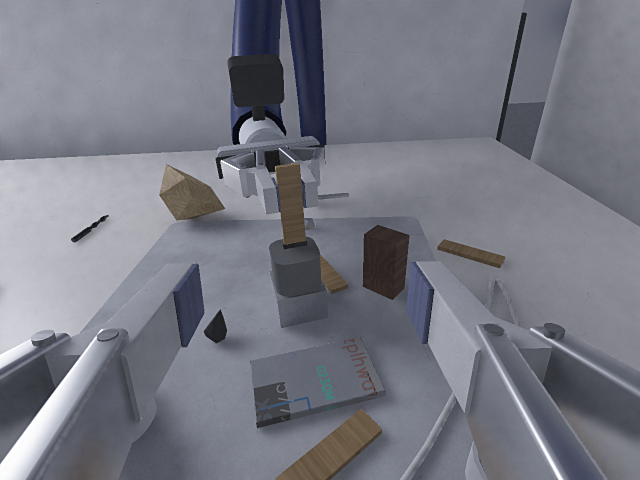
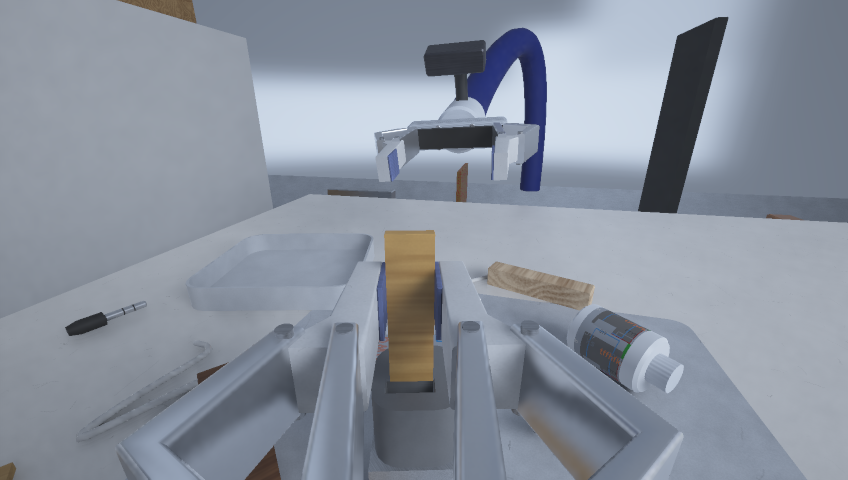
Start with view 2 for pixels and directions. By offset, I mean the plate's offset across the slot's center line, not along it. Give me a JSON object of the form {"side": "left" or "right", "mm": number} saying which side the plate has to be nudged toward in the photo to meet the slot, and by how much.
{"side": "left", "mm": 1}
